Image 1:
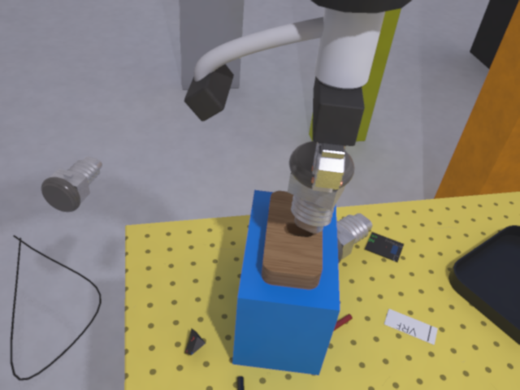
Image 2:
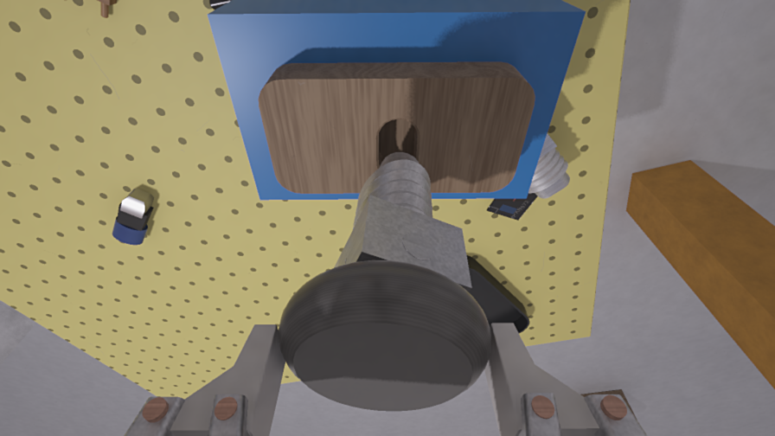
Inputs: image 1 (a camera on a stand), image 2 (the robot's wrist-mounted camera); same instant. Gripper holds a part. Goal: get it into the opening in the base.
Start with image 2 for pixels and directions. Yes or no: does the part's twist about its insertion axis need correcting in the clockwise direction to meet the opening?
No
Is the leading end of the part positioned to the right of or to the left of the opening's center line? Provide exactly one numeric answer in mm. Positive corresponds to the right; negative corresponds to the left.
-2.3
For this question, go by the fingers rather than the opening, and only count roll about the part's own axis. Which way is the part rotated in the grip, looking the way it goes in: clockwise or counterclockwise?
clockwise
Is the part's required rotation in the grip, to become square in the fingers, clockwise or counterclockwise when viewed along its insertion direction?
Counterclockwise
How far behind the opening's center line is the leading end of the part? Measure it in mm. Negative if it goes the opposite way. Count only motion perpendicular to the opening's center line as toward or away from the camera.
8.0
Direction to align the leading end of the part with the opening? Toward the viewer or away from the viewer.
toward
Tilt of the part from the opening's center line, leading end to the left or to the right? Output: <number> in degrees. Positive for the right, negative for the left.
3.7
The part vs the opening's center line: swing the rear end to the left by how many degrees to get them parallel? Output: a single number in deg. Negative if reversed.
-3.7
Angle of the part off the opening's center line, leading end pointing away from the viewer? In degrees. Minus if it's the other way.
0.3
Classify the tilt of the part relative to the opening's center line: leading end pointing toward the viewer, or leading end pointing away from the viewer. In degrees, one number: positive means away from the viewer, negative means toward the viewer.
0.3
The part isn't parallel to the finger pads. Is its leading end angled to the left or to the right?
right
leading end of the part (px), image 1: (308,224)
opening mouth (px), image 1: (299,229)
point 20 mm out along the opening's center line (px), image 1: (301,215)
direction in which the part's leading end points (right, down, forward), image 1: [-0.07, 0.70, 0.71]
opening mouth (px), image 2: (397,151)
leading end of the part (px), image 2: (394,179)
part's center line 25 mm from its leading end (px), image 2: (391,214)
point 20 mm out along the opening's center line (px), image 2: (399,175)
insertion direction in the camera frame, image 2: [0.00, -0.64, 0.77]
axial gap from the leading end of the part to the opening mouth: 10.3 mm
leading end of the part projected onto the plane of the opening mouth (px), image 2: (393,166)
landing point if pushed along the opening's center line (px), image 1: (307,231)
